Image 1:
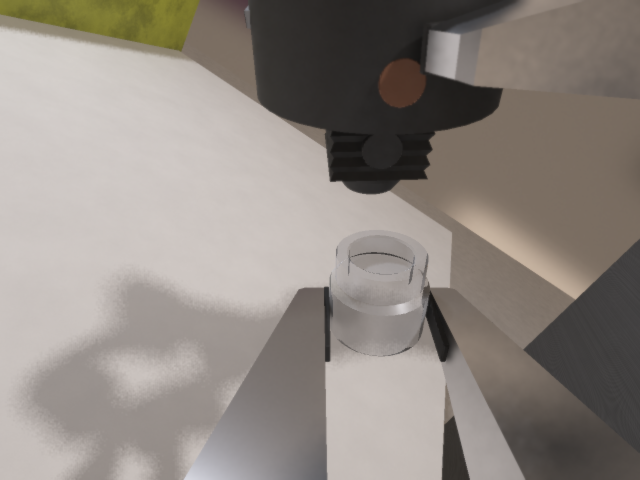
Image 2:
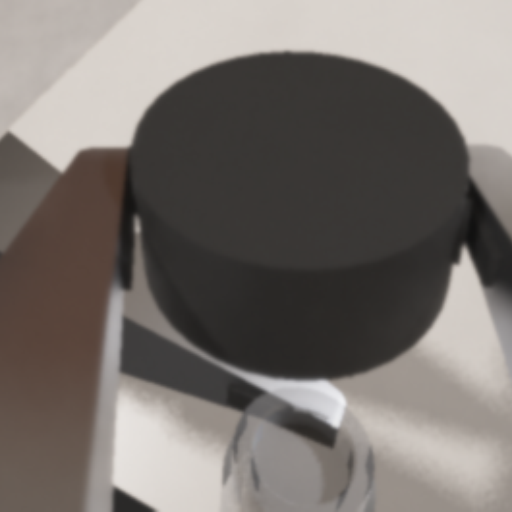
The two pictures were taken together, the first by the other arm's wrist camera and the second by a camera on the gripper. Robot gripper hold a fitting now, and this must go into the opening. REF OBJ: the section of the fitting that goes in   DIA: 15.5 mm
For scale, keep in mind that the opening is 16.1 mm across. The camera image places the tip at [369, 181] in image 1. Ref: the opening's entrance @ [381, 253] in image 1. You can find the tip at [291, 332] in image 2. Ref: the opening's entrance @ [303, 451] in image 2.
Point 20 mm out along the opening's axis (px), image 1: [388, 177]
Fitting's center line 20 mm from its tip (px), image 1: [375, 81]
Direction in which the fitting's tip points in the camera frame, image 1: [0.01, 0.80, 0.59]
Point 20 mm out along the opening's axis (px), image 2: [315, 380]
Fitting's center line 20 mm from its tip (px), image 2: [293, 239]
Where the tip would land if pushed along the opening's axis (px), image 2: [280, 410]
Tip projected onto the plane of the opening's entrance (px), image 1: [363, 266]
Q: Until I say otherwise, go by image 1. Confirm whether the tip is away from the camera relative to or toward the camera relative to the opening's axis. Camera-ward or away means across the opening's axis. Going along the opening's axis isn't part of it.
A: Toward
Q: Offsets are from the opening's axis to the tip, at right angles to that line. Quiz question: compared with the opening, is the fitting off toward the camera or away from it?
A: Toward it
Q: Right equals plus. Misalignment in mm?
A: -4.1 mm
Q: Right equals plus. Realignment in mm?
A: 4.1 mm
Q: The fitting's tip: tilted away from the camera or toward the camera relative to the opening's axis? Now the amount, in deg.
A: Away, 4°
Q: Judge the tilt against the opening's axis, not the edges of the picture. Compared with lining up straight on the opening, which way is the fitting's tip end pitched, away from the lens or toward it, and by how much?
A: Away from the lens, 4°
